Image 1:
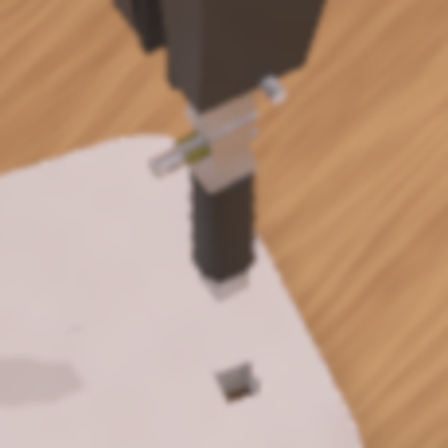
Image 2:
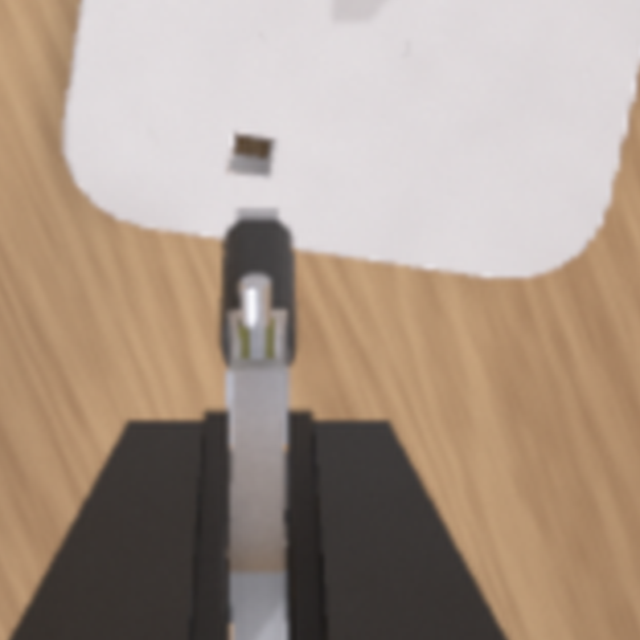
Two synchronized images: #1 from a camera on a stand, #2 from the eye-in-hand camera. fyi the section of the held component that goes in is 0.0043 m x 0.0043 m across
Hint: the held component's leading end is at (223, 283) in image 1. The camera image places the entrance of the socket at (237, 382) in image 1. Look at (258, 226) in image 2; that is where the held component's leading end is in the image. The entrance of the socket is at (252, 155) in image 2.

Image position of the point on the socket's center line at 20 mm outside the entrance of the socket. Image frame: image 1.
(236, 279)
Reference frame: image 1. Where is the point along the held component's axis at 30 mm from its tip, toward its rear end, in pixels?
(221, 119)
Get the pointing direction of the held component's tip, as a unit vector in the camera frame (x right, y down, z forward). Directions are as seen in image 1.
[0.04, 0.69, 0.72]
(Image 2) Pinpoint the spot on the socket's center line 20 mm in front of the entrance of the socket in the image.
(251, 241)
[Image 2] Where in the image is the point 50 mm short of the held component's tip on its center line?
(258, 566)
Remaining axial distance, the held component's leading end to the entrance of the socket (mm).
19.3 mm
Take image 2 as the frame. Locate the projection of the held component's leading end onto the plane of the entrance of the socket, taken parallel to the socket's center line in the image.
(258, 144)
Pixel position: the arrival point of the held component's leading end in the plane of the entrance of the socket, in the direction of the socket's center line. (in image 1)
(225, 382)
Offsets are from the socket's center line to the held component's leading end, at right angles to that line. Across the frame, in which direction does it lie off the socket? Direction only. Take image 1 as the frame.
left
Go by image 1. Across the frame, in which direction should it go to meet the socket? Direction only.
right
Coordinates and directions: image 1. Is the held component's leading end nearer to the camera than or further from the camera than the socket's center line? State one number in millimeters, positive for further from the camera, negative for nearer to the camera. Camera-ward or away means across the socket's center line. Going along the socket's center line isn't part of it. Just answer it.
-0.1
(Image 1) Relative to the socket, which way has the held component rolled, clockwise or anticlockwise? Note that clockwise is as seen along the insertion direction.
anticlockwise
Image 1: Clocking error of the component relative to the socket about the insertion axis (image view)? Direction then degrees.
CCW 11 deg
